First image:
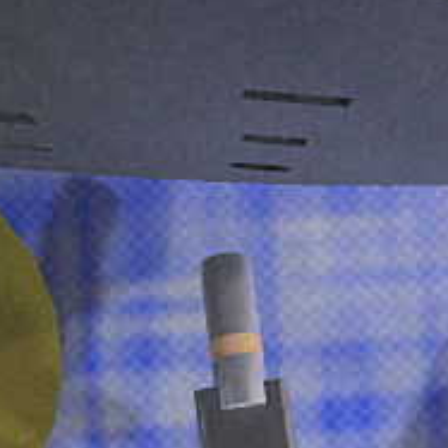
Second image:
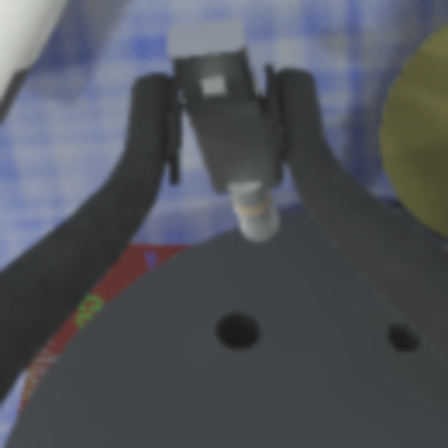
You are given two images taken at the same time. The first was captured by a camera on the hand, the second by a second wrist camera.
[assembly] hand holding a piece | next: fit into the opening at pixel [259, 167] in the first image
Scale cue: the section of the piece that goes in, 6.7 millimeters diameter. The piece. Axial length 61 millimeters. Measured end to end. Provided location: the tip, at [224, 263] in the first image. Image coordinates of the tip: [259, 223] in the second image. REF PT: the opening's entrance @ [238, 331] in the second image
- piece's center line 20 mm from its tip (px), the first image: [243, 408]
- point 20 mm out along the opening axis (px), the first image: [247, 330]
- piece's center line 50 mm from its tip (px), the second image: [217, 80]
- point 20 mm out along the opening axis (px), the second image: [245, 243]
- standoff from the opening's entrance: 12 mm
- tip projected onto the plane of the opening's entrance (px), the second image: [255, 271]
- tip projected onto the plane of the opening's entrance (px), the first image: [231, 174]
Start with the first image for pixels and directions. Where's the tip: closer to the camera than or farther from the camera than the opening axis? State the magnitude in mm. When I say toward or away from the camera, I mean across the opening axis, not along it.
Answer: farther, 13 mm
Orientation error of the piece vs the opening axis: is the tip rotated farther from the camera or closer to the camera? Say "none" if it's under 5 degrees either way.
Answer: farther
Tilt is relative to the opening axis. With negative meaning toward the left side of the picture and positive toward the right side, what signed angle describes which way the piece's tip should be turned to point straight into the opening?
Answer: +11.4°
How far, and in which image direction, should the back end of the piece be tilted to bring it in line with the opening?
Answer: 11.4° to the left
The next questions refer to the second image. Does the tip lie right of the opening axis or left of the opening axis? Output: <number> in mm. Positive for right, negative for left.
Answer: 2
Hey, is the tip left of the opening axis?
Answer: no
